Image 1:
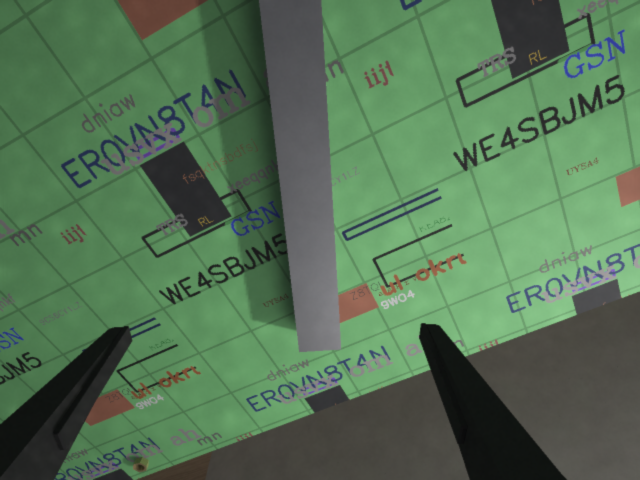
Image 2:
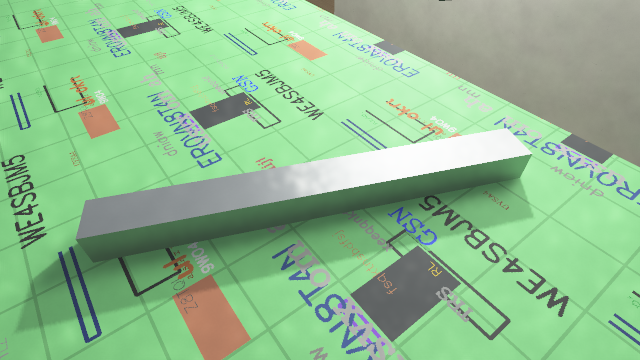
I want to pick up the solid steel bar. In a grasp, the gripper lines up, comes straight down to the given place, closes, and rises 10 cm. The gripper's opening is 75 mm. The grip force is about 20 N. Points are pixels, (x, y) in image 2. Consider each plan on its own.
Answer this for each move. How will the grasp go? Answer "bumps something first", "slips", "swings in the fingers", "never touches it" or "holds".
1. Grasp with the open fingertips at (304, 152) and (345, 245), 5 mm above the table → holds
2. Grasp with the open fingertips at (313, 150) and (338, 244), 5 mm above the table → holds
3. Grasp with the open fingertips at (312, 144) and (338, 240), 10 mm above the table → holds
